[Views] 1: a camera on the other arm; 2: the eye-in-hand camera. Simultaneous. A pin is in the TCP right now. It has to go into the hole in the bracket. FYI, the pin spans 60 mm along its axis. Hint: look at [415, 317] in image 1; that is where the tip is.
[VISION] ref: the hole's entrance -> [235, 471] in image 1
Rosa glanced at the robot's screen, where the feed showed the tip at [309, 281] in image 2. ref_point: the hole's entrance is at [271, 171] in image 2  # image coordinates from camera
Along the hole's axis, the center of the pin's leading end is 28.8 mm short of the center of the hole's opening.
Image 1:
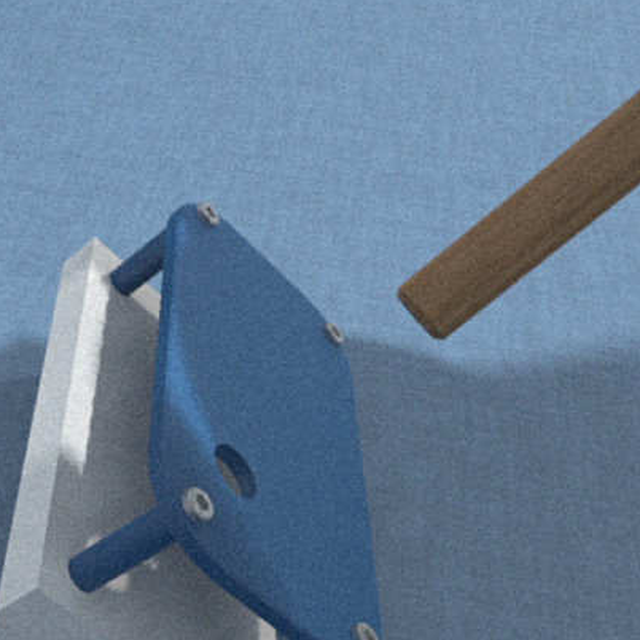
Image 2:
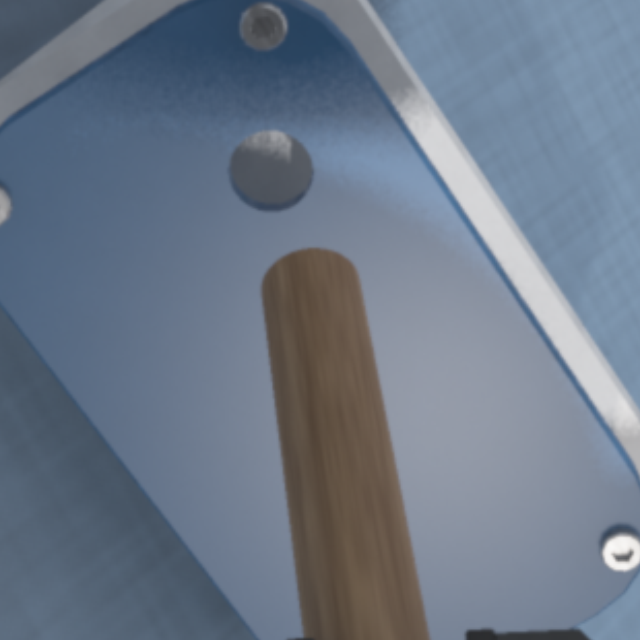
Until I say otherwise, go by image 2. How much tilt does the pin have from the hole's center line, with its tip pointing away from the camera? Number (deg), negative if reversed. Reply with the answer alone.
-18
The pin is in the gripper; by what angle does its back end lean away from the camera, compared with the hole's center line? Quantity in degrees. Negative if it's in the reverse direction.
18
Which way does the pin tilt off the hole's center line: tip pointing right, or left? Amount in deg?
8° left
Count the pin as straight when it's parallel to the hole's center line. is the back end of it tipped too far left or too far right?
right
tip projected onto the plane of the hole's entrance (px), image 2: [315, 173]
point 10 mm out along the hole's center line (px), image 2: [266, 204]
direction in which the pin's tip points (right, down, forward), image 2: [-0.13, -0.58, 0.80]
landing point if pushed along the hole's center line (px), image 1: [217, 443]
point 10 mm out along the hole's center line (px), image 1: [299, 432]
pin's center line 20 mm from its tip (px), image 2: [339, 467]
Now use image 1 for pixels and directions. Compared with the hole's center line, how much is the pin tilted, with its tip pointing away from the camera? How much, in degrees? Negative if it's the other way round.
-19
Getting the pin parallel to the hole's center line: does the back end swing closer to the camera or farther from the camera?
closer
